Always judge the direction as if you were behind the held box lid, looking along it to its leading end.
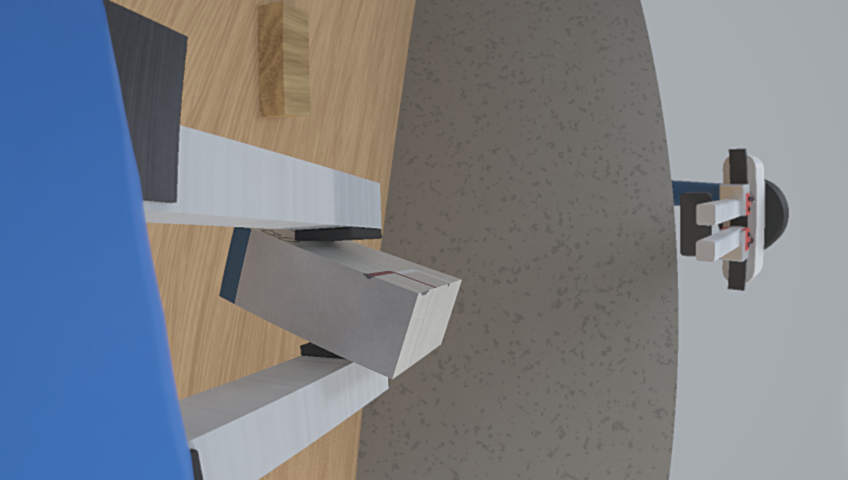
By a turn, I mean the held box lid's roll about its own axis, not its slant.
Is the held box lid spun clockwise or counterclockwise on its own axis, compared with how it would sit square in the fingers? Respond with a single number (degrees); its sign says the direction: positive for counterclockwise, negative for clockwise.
-20
